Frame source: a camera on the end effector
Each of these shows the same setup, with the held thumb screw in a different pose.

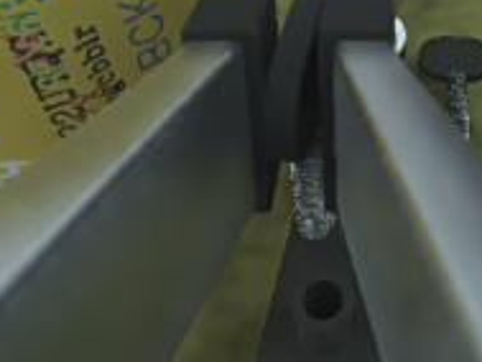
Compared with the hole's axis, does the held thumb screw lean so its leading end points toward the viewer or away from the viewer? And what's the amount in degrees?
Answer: 0°
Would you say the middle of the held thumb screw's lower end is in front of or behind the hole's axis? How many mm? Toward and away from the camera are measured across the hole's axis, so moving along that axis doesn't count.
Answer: 4.6 mm behind
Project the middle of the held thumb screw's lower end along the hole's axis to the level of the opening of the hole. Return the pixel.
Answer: (322, 275)

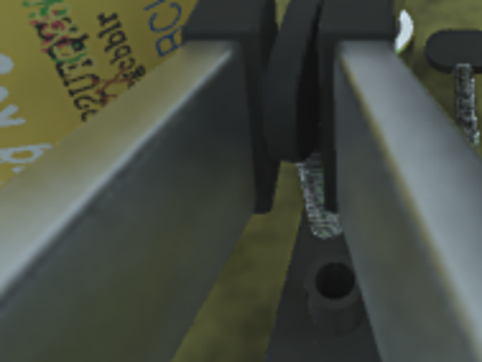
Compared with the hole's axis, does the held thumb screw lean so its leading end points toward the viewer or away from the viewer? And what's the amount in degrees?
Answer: 0°
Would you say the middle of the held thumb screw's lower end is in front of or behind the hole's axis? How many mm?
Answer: 0.2 mm behind
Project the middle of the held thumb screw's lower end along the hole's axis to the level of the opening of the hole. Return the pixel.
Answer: (334, 279)

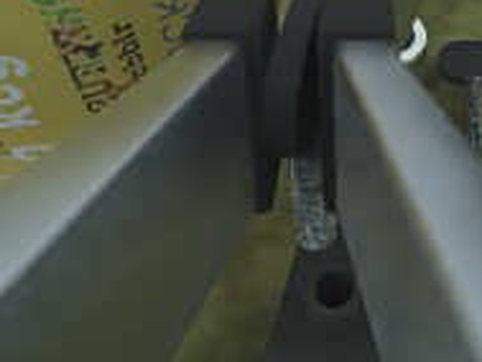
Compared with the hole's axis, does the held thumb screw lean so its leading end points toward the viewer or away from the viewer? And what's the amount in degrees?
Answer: 4° toward
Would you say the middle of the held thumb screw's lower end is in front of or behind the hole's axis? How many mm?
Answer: 1.4 mm in front
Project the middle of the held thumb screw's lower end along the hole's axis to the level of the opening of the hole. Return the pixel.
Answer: (323, 297)

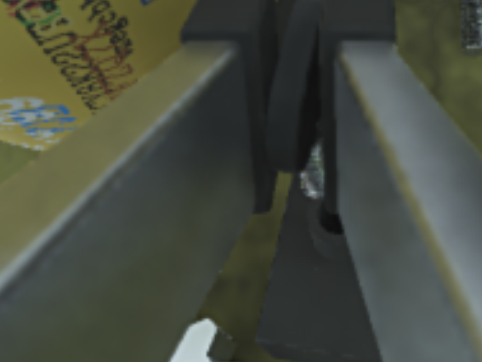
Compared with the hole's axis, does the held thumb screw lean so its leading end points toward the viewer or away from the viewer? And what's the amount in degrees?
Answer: 0°
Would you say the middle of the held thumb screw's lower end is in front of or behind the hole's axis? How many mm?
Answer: 2.7 mm behind
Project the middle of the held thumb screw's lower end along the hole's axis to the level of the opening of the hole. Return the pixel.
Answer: (323, 201)

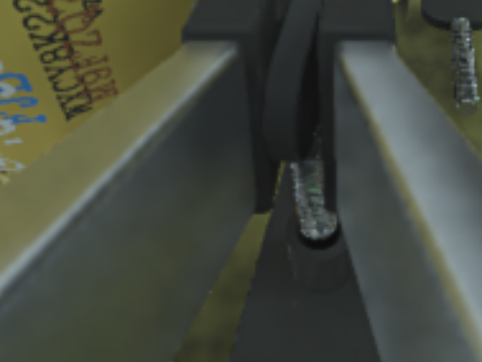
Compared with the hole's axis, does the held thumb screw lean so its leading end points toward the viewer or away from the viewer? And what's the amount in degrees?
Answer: 0°
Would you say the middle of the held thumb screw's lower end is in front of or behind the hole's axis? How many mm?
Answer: 0.0 mm
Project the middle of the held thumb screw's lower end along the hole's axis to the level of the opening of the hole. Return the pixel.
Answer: (319, 229)

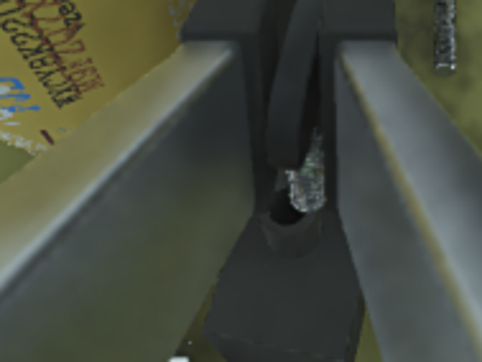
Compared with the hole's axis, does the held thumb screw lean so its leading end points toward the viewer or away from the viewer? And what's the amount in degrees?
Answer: 1° away
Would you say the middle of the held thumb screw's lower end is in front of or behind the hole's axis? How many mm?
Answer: 4.2 mm in front
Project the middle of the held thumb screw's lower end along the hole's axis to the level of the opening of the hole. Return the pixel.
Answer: (313, 222)

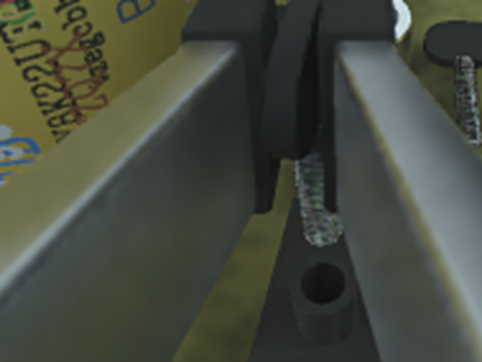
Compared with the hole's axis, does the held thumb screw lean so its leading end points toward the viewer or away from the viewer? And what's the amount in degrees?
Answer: 1° toward
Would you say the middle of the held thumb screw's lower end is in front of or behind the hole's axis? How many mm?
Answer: 4.4 mm behind
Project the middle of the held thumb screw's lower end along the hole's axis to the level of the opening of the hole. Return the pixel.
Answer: (326, 257)

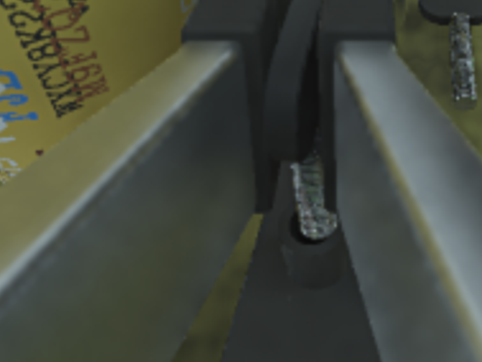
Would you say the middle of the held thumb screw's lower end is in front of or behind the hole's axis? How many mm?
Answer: 0.8 mm in front
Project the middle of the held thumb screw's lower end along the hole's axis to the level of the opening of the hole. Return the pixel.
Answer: (319, 228)
